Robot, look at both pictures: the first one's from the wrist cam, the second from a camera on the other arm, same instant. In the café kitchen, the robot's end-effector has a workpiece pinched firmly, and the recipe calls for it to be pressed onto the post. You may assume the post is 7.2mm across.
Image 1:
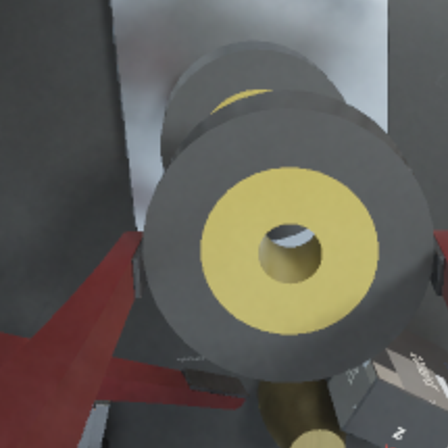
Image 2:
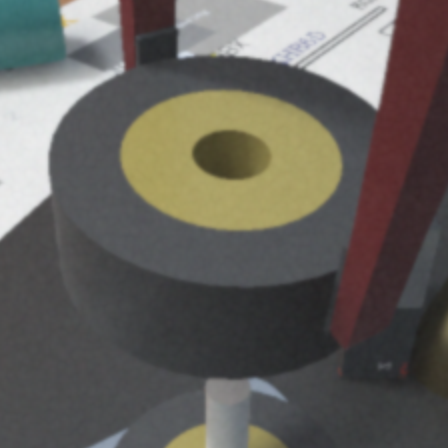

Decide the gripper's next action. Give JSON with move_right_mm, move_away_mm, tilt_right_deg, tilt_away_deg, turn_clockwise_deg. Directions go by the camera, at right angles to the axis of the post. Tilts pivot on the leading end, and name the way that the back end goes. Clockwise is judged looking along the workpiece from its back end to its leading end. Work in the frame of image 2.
{"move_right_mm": 0.8, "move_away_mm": -1.2, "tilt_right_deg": -3, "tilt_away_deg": 5, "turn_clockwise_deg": 0}
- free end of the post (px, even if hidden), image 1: (269, 179)
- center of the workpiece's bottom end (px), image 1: (290, 219)
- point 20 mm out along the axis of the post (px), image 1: (278, 209)
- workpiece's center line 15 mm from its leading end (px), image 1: (290, 249)
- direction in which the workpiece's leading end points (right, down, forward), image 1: [-0.07, -0.36, 0.93]
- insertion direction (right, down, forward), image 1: [-0.17, -0.37, 0.91]
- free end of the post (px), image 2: (228, 387)
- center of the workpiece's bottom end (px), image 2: (224, 254)
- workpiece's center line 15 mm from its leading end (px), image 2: (230, 166)
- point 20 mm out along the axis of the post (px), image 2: (229, 292)
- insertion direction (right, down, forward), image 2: [-0.01, 0.71, 0.70]
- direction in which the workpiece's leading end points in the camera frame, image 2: [-0.06, 0.65, 0.76]
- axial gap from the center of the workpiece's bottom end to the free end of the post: 26.0 mm
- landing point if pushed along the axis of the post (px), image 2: (223, 381)
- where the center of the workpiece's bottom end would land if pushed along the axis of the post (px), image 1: (276, 179)
